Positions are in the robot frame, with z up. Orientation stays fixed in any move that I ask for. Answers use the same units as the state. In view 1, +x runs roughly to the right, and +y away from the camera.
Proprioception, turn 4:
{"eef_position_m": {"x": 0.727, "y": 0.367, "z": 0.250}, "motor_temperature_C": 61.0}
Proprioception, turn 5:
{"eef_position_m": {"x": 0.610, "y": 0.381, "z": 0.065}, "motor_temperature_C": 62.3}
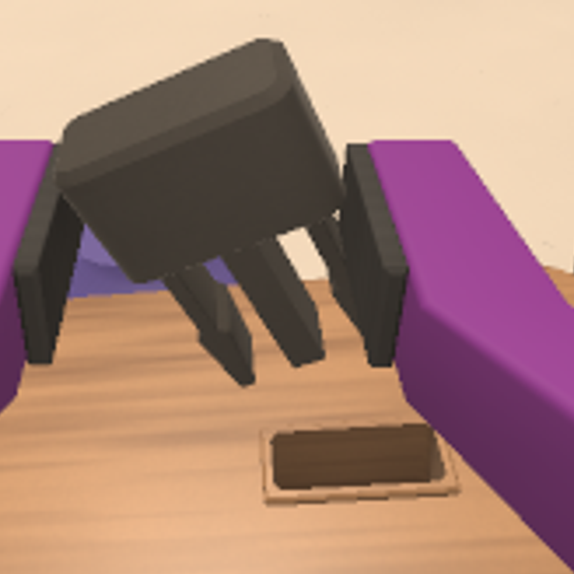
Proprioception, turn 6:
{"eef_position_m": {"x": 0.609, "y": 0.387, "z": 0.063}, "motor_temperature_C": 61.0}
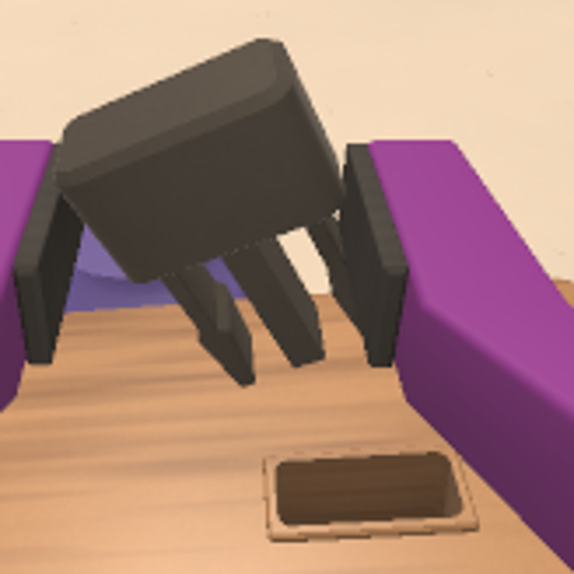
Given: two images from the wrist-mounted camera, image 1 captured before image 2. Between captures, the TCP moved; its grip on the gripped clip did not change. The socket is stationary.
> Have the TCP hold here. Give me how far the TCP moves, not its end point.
{"x": 0.000, "y": 0.000, "z": 0.000}
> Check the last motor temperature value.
61.0 C
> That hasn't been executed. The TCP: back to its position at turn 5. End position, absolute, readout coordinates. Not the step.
{"x": 0.610, "y": 0.381, "z": 0.065}
